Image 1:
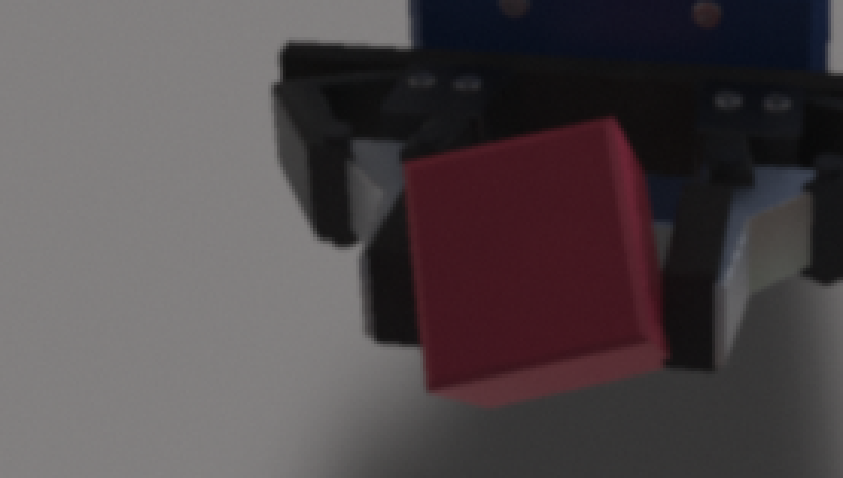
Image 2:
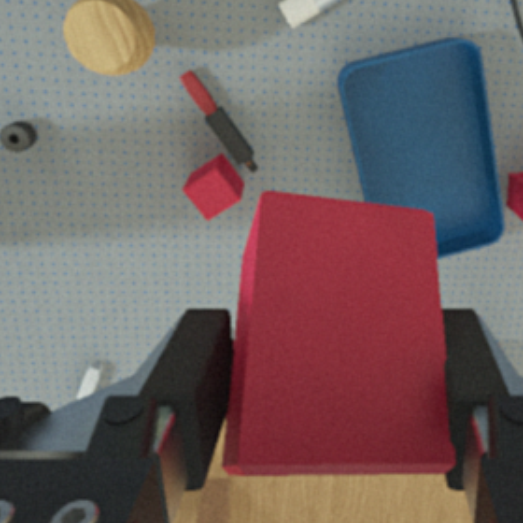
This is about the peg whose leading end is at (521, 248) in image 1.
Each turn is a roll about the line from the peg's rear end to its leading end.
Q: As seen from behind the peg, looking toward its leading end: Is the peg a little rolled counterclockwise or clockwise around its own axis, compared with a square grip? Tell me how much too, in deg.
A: 16.3 degrees clockwise
